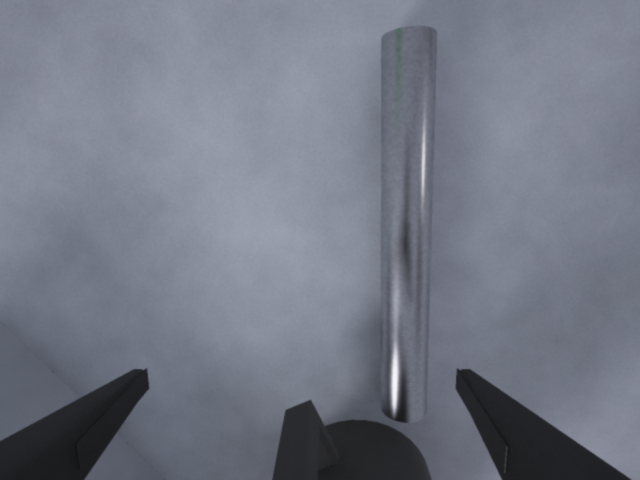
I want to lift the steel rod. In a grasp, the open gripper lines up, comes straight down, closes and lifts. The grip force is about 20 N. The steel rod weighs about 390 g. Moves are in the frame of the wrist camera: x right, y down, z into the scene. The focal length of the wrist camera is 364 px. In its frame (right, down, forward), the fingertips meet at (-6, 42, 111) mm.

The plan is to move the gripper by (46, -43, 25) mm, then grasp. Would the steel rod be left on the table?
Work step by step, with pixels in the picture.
Open fingertips: (301, 239) and (555, 236)
Their height above the table: 24 mm
Way in: clear.
Between the pads: nothing. They close 3 mm short of it.
Answer: Yes
